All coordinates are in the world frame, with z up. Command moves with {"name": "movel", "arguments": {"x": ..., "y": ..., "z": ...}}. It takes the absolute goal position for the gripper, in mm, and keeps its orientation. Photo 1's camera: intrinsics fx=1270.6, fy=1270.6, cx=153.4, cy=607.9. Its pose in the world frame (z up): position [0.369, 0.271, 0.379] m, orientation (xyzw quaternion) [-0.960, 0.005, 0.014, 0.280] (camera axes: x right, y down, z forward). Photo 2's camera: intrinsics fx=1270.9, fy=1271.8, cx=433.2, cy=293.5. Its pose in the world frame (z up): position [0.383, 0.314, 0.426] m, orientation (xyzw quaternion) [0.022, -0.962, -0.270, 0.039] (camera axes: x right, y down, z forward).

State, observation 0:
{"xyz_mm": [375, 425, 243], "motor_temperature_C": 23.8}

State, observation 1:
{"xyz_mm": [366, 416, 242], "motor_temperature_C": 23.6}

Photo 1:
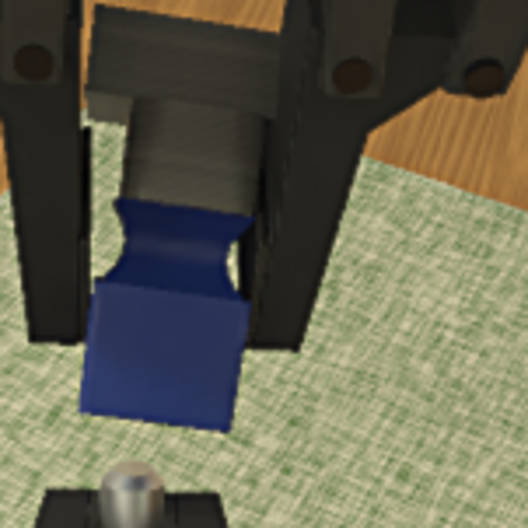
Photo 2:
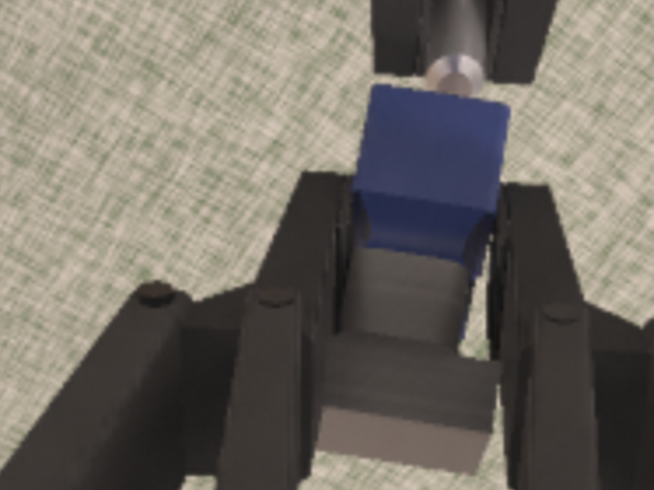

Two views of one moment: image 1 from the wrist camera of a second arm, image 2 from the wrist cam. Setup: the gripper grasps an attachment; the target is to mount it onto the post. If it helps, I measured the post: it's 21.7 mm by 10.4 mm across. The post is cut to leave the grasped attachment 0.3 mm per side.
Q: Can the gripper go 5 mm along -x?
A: {"name": "movel", "arguments": {"x": 361, "y": 416, "z": 242}}
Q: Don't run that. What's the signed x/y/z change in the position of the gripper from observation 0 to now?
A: [-9, -9, -1]
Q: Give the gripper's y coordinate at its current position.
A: 416
